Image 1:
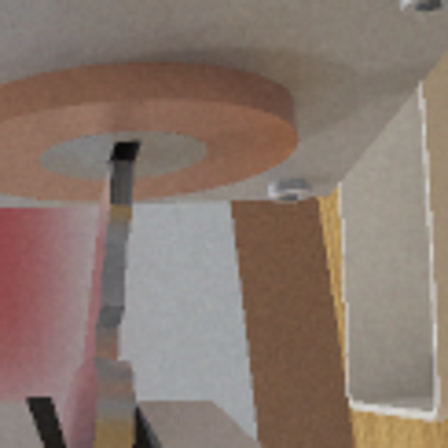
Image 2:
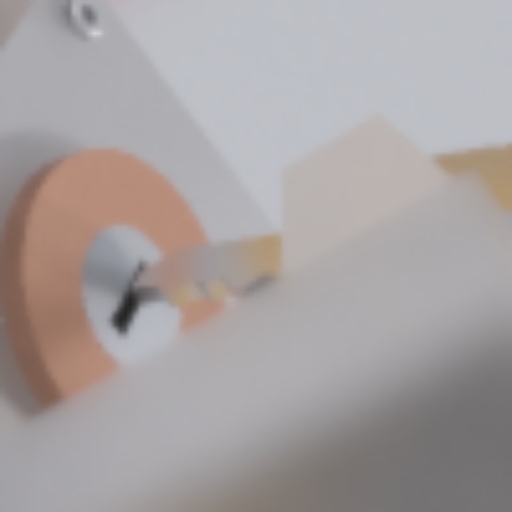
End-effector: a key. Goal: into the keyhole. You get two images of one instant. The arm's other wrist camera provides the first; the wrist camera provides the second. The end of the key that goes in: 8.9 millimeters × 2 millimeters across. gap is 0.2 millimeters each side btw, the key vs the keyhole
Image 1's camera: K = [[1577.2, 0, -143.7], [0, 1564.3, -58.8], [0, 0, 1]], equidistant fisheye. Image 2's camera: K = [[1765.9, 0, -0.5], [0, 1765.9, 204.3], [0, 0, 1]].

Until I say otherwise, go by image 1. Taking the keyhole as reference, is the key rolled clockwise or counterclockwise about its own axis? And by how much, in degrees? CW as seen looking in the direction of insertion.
Clockwise, 4°

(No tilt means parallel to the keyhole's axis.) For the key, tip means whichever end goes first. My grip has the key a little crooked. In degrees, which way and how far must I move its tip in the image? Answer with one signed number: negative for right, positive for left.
8°

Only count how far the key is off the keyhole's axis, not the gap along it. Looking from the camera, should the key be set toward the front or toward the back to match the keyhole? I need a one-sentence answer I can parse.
It should be set toward the front.

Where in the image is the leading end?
(121, 164)

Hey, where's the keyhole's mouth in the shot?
(123, 156)

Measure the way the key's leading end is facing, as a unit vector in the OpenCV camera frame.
[0.15, -0.91, 0.40]

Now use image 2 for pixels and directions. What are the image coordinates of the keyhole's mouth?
(132, 298)

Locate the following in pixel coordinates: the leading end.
(140, 287)

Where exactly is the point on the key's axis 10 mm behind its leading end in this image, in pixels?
(226, 276)

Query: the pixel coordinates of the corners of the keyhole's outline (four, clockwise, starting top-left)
(141, 258), (154, 275), (122, 339), (109, 322)

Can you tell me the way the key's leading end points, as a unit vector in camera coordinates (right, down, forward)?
[-0.79, 0.14, 0.60]

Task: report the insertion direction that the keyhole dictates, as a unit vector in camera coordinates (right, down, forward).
[-0.71, 0.24, 0.67]

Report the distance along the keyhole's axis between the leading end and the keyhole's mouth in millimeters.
0.3 mm

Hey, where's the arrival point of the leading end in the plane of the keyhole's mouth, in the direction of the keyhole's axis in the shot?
(137, 288)

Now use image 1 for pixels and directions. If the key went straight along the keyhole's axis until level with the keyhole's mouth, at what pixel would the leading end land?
(121, 161)

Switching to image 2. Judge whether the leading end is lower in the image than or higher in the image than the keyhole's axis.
Higher

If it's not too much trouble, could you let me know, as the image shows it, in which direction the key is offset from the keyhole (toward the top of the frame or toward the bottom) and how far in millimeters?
Toward the top of the frame, 0.8 mm
